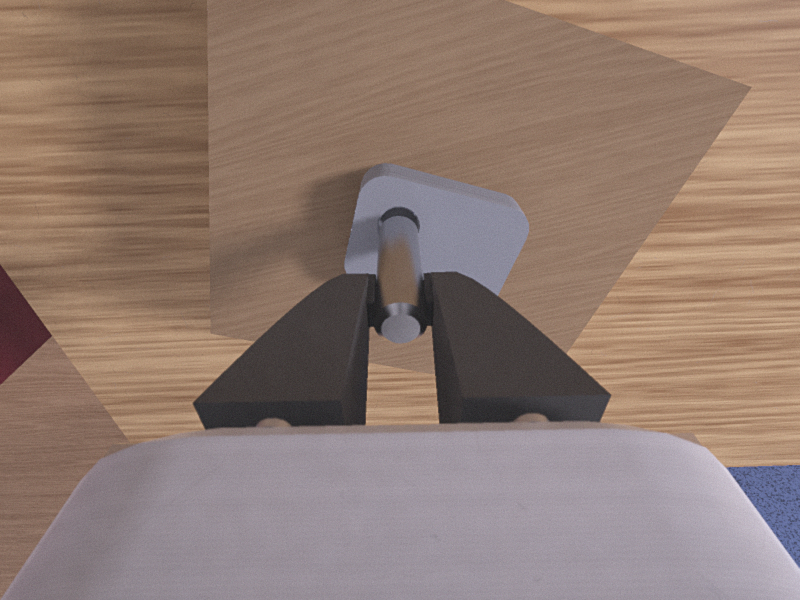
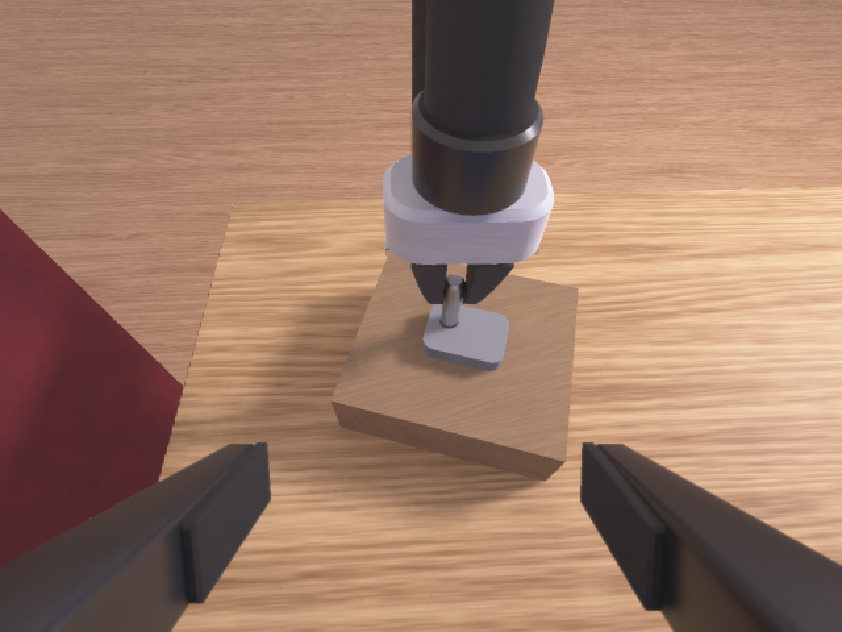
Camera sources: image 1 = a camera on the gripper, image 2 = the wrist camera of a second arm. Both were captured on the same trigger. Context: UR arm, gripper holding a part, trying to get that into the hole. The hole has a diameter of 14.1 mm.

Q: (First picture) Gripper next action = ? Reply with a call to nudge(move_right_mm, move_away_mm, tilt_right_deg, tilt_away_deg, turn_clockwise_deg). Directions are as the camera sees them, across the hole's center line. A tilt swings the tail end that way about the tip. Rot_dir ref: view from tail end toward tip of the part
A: nudge(0.0, -0.7, 0, -2, 0)
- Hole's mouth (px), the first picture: (398, 226)
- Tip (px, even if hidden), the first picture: (398, 231)
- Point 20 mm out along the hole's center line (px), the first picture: (398, 254)
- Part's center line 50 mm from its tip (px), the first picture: (400, 325)
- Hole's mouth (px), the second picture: (449, 320)
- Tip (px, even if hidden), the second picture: (449, 319)
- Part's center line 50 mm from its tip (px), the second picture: (454, 281)
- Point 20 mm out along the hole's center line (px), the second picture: (450, 305)
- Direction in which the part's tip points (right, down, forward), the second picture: [-0.01, 0.53, 0.85]
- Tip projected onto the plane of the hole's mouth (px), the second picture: (449, 321)
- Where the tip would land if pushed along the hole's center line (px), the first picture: (398, 228)
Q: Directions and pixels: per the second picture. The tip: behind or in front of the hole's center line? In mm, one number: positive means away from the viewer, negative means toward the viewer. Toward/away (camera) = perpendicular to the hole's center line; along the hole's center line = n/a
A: -0.7
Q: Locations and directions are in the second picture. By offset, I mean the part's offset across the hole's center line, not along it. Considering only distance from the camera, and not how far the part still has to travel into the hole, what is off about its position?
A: It is too close to the camera
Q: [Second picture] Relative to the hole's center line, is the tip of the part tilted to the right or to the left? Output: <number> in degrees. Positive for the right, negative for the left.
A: 0
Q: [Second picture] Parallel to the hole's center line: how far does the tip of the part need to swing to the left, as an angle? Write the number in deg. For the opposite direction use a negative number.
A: 0
